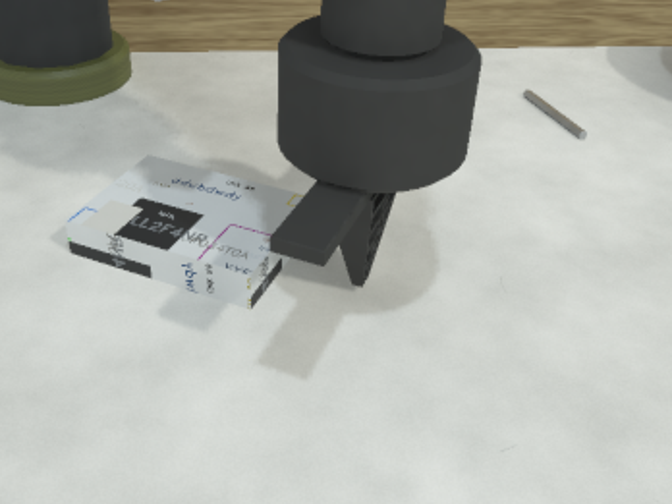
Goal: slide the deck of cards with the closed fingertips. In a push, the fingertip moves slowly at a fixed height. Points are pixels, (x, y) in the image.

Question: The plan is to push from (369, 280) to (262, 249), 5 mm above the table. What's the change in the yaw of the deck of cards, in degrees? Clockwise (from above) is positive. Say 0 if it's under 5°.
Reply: 0
